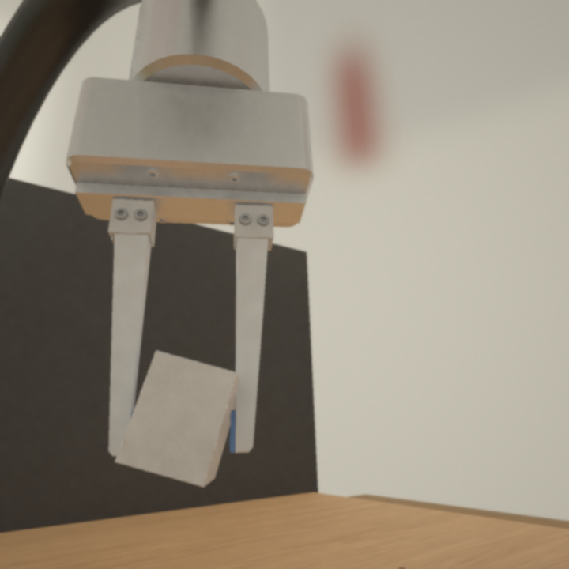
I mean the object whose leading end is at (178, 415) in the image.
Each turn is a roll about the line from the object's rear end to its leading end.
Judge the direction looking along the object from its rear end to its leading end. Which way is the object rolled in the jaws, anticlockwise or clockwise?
anticlockwise
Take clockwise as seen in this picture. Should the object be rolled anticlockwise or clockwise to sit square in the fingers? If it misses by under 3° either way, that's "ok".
anticlockwise
